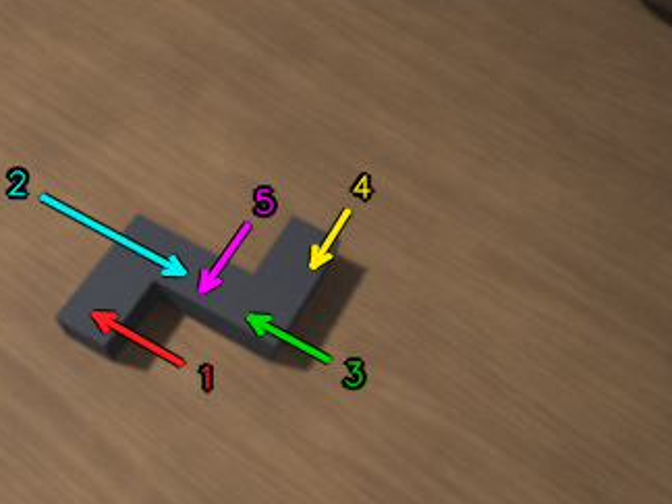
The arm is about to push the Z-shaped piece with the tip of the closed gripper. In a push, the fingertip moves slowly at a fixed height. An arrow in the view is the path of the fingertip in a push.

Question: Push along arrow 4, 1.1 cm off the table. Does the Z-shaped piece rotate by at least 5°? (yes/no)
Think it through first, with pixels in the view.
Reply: The push goes from (347, 211) to (313, 265).
In the view, it goes mostly down.
The center of mass is at (203, 287).
The push's line passes right of the center of mass.
Pushing down, right of the center of mass, turns it clockwise.
Answer: yes
